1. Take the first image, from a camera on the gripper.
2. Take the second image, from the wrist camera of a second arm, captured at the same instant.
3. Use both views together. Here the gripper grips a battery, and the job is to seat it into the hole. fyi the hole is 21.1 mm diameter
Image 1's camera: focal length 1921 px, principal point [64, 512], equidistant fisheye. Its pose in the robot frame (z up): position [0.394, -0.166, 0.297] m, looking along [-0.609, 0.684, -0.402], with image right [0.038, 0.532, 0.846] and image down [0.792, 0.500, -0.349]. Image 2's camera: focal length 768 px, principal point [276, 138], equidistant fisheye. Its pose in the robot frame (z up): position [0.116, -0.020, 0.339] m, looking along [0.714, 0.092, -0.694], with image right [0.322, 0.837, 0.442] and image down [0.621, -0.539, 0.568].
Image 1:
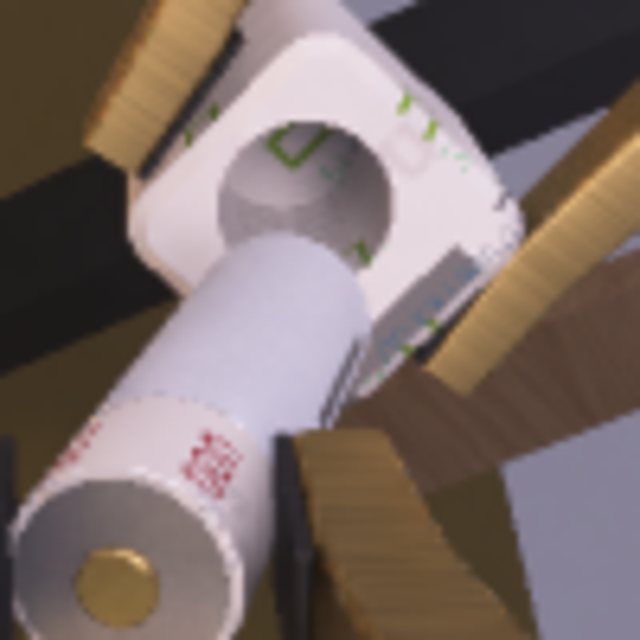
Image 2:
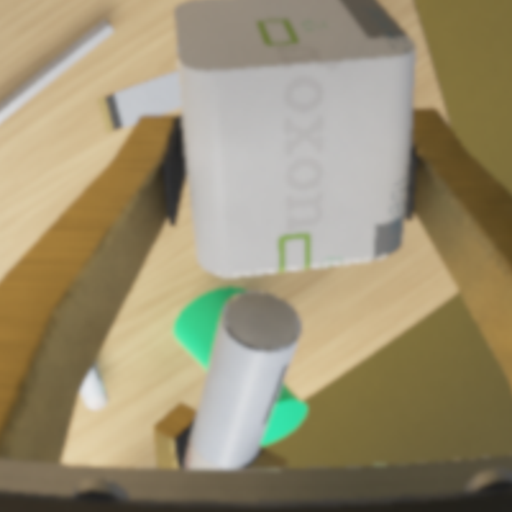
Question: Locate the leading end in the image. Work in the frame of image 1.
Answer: [283, 317]

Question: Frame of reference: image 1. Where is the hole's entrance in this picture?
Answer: [305, 207]

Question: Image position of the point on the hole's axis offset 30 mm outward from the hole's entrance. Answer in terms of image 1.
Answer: [331, 291]

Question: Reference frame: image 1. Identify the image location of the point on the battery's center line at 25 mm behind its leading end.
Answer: [233, 399]

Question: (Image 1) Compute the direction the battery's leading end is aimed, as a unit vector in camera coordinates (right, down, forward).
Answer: [0.29, -0.39, 0.87]

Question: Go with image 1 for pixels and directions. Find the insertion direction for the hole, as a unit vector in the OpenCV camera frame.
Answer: [0.03, -0.44, 0.90]

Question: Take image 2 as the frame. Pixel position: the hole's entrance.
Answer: [268, 221]

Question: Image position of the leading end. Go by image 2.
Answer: [262, 319]

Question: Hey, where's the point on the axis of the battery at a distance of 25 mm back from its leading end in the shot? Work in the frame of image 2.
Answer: [242, 385]

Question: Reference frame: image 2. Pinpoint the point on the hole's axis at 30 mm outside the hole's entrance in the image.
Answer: [272, 336]

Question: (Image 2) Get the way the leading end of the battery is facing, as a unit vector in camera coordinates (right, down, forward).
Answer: [0.21, -0.80, -0.56]

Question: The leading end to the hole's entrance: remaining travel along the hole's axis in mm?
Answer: 29.8 mm

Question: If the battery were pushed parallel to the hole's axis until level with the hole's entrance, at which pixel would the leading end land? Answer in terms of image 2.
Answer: [257, 207]

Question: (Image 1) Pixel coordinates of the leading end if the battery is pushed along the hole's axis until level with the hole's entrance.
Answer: [264, 231]

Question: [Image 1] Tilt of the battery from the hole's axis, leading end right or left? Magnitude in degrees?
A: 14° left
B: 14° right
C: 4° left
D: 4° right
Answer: B

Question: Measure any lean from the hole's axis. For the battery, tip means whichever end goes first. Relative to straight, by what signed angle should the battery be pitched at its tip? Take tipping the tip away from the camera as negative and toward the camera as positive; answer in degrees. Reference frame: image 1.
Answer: +6°

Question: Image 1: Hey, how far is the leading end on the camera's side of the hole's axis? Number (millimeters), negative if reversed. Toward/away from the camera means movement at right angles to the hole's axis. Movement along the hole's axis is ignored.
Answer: -1.6

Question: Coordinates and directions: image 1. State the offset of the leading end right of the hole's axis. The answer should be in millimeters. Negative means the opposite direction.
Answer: -5.4

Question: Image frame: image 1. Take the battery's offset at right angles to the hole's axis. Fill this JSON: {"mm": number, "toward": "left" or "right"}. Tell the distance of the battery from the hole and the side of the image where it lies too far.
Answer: {"mm": 5.4, "toward": "left"}

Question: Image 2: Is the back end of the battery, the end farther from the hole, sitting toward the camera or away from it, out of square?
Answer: Away from it

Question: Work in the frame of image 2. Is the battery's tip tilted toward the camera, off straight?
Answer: Yes.

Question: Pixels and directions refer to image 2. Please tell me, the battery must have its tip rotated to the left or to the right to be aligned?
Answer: To the left.

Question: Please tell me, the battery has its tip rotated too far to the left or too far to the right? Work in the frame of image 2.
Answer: Too far to the right.
